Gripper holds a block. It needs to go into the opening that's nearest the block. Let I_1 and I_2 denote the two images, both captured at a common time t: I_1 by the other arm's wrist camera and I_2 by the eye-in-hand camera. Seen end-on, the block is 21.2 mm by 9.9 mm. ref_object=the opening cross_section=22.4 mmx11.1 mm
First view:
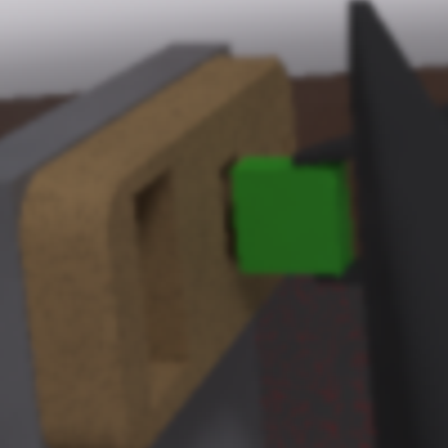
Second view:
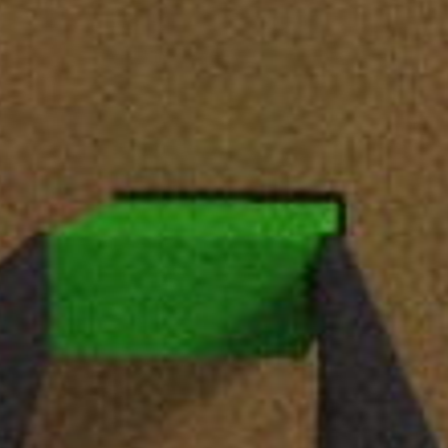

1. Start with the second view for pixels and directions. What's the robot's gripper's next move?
It's lined up and straight, so slide it straight in.
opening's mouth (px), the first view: (232, 214)
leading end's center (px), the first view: (243, 213)
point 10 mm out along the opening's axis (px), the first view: (280, 214)
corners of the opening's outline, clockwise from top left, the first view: (219, 168), (236, 153), (245, 257), (228, 276)
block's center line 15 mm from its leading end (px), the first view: (314, 214)
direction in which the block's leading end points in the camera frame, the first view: [-0.96, 0.02, 0.28]
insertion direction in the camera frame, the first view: [-0.96, 0.02, 0.28]
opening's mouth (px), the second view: (228, 248)
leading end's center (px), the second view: (224, 254)
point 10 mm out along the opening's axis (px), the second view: (207, 266)
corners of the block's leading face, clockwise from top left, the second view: (112, 201), (335, 203), (336, 308), (115, 305)
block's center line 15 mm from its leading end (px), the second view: (190, 284)
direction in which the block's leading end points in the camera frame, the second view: [0.13, -0.18, 0.97]
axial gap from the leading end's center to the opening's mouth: 2.1 mm
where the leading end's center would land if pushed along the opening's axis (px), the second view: (228, 251)
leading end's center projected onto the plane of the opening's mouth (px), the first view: (233, 213)
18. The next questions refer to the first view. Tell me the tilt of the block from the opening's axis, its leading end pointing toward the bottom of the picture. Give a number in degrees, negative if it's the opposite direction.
0
